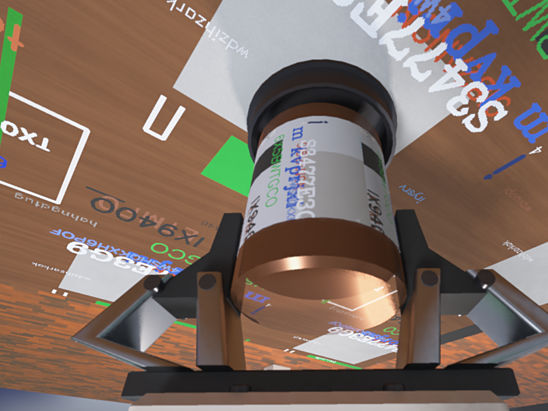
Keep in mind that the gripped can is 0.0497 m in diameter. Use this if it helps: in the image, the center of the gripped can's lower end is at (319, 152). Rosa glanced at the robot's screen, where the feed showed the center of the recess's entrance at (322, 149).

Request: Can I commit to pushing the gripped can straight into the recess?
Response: Yes. It's lined up and straight, so guide it straight in.

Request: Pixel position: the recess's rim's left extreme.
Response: (256, 149)

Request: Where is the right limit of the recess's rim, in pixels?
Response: (387, 150)

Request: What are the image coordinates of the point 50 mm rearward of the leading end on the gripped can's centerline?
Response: (319, 258)

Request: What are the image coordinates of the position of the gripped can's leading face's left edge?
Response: (264, 151)

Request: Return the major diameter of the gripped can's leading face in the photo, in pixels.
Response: 112 px

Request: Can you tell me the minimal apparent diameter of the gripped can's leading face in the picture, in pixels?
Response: 84 px

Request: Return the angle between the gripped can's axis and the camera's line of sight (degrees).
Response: 42°

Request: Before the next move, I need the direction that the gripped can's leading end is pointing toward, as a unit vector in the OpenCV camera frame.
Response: [0.00, -0.76, 0.66]

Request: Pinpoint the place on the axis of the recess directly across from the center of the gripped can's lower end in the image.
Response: (322, 151)

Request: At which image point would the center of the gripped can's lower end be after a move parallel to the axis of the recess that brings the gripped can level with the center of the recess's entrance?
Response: (319, 149)

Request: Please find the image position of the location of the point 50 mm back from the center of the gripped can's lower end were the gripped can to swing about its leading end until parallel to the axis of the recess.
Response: (319, 257)

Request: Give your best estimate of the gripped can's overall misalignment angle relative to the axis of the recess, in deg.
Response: 0°

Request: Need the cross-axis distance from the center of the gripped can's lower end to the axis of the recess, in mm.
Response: 0.9 mm
